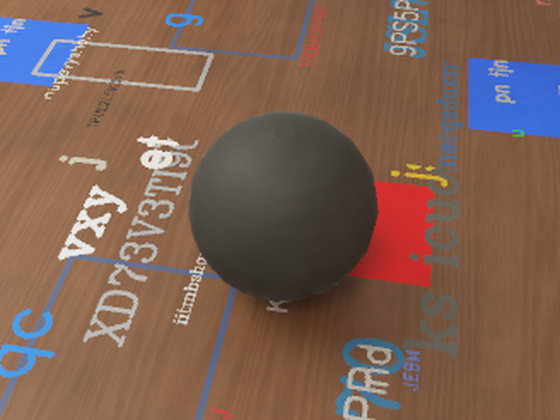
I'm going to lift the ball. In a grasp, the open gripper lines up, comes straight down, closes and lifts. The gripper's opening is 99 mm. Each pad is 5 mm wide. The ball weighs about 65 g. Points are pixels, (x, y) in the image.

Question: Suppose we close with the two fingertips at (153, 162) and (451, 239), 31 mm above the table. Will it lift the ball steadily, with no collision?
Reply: Yes.
